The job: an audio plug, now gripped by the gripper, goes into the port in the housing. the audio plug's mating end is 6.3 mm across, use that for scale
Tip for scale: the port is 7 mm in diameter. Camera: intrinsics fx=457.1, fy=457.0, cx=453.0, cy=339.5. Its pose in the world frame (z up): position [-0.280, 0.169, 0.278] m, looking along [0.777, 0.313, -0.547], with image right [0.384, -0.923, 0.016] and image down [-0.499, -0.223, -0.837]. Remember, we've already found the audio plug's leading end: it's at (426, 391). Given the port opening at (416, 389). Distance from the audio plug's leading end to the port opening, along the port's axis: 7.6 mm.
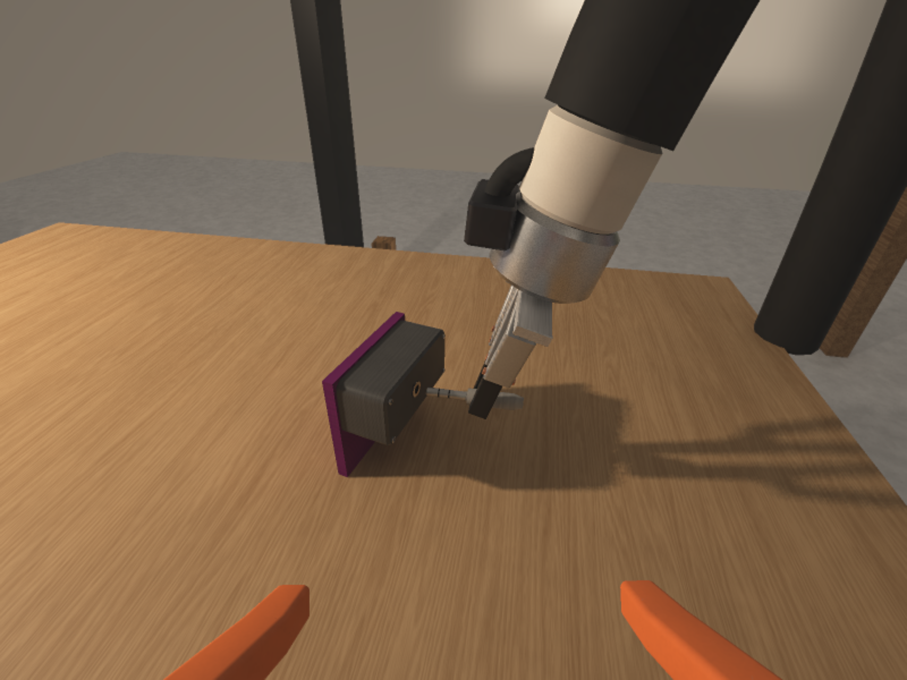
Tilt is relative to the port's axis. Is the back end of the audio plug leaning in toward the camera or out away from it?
away

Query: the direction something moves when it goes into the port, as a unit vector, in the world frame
[0.00, 1.00, 0.00]

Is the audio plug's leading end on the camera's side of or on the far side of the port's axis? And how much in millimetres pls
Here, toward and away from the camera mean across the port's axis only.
Unclear from this view: somewhere between 3.0 mm to the camera's side and 7.0 mm to the far side. I'd look again from closer, or from another side.

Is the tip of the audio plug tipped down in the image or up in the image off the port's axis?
down

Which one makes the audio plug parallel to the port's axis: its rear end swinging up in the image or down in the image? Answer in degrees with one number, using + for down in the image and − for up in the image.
9

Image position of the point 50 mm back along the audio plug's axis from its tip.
(495, 399)

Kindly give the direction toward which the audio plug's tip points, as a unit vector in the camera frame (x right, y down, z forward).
[-0.98, -0.10, 0.14]

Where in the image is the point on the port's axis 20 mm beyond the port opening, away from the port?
(442, 396)

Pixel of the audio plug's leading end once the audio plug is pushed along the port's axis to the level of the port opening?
(416, 388)

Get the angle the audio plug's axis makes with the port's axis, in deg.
13°
